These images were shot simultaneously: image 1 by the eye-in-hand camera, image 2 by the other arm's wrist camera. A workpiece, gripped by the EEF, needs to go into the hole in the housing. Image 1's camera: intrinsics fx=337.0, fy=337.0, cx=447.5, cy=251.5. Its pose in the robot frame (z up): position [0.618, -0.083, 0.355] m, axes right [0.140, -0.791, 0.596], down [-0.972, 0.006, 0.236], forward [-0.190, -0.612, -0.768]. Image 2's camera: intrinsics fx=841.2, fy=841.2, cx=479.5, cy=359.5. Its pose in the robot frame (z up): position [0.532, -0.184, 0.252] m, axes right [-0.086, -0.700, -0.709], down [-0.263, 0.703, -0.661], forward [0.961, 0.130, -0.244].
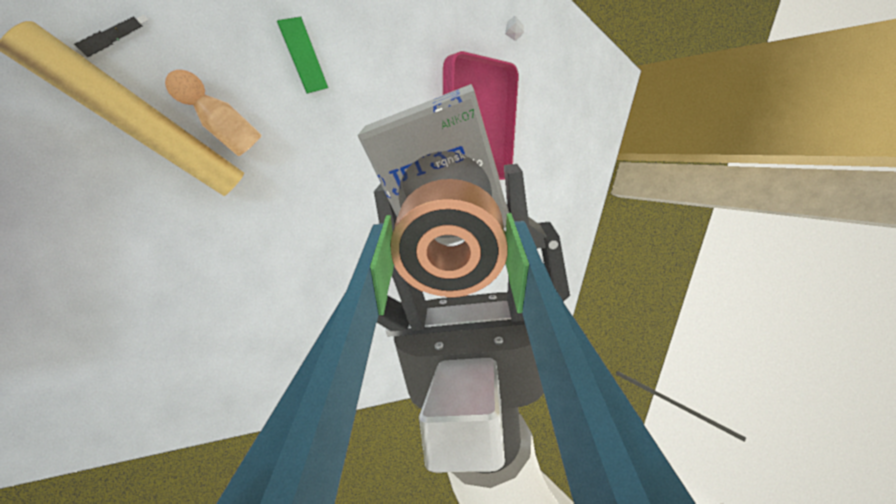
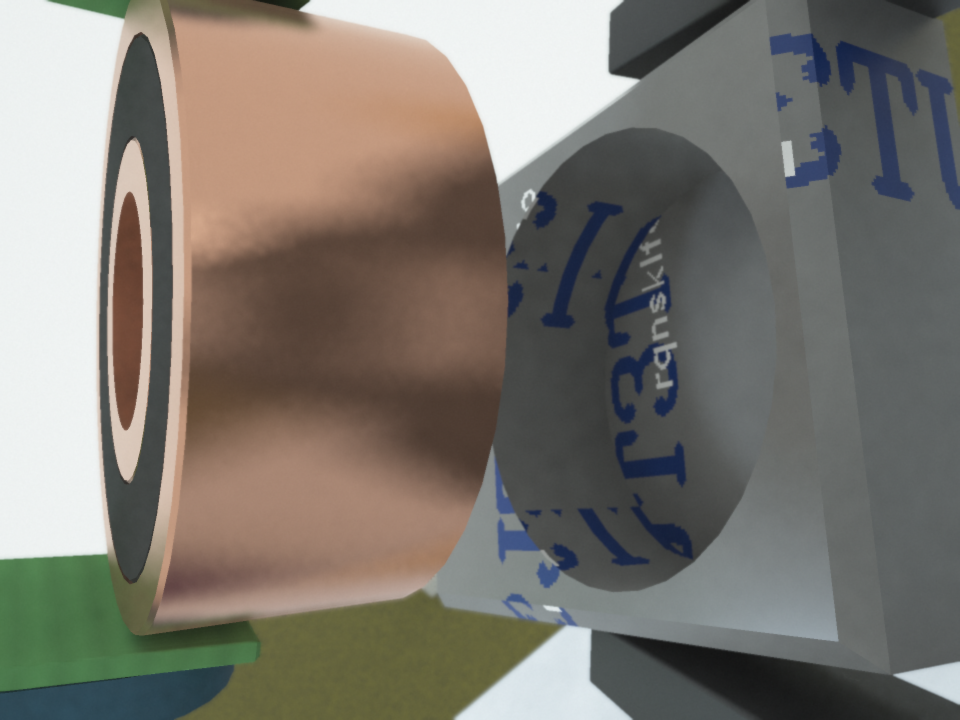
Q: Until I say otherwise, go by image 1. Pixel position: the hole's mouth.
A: [445, 197]

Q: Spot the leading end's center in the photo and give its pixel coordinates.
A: [450, 228]

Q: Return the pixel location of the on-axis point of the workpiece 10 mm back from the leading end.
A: [449, 241]

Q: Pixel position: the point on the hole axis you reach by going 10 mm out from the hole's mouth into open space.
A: [445, 206]

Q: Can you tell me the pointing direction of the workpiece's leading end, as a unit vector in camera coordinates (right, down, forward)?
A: [0.04, -0.57, 0.82]

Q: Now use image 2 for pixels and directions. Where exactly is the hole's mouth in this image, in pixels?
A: [597, 358]

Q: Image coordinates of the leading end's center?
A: [365, 320]

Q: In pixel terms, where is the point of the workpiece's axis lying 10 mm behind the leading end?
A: [242, 315]

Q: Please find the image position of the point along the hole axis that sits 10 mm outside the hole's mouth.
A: [511, 352]

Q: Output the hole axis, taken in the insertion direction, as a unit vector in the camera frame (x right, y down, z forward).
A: [0.87, 0.06, 0.48]

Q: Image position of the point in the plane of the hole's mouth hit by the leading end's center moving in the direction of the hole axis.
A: [616, 341]

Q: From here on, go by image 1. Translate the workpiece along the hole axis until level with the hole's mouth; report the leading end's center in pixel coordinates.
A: [449, 202]

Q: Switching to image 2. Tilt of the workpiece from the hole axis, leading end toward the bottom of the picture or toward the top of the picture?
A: up

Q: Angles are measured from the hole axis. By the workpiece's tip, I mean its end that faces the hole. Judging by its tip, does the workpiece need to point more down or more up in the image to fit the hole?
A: down

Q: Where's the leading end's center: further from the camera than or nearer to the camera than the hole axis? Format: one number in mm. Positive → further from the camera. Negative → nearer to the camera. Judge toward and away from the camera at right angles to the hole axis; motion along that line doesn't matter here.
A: -2.8

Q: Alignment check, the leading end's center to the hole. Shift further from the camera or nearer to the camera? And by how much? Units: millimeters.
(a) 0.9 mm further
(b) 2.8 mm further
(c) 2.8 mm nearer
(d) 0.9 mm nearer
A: b

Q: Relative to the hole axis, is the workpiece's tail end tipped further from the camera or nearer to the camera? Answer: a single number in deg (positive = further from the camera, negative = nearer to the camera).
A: -1

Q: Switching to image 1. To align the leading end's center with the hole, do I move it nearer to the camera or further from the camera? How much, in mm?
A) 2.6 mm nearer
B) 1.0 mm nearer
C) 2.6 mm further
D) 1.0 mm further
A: A
